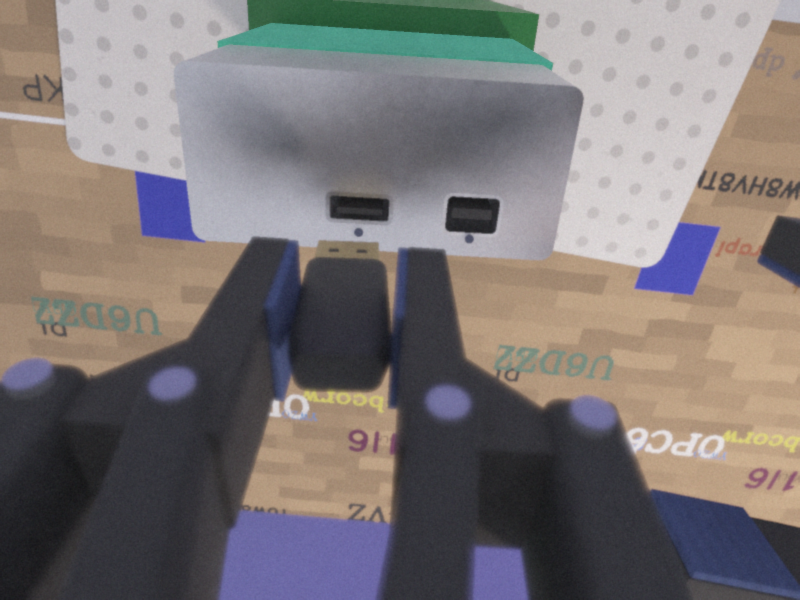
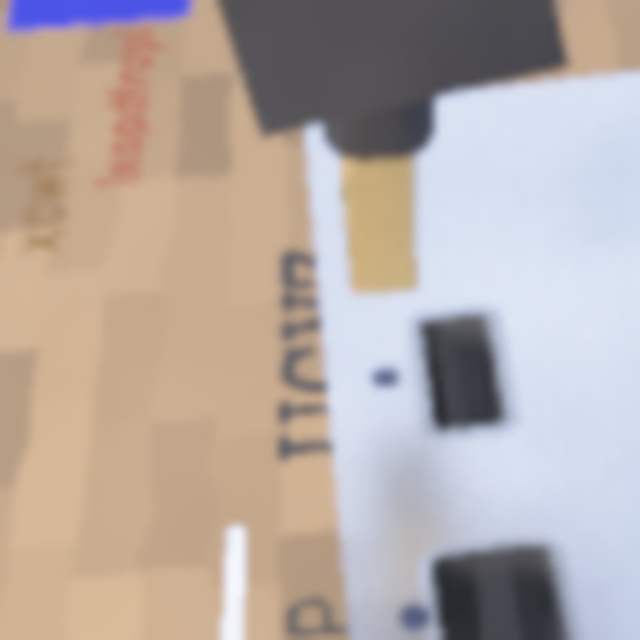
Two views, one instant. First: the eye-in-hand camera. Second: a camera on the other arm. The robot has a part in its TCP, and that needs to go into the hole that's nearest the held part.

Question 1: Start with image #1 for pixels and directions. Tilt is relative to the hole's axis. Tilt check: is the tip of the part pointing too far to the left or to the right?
left

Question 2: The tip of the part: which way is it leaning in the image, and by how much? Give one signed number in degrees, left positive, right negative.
3°

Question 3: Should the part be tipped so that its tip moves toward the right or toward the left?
Its tip should move toward the right.

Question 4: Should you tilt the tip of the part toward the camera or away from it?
toward

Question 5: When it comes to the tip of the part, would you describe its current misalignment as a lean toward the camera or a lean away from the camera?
Away

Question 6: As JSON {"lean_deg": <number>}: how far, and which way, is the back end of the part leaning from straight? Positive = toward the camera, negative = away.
{"lean_deg": 4}

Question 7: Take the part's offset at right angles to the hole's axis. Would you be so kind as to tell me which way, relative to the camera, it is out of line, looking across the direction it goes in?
Away from the camera
